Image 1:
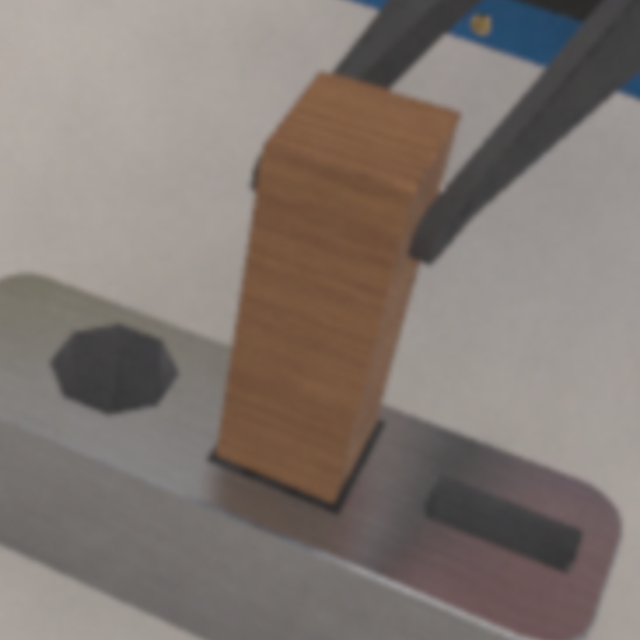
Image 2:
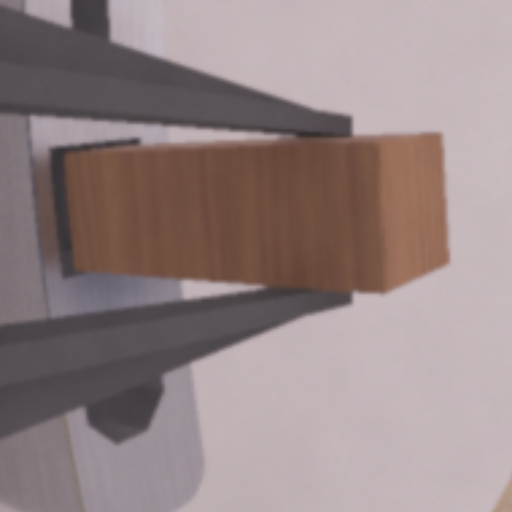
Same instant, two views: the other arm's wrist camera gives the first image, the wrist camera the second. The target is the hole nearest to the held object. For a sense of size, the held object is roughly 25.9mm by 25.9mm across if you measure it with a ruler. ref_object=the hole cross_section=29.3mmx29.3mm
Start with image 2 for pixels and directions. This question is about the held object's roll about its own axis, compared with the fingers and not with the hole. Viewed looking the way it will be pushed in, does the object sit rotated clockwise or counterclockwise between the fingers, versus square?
counterclockwise
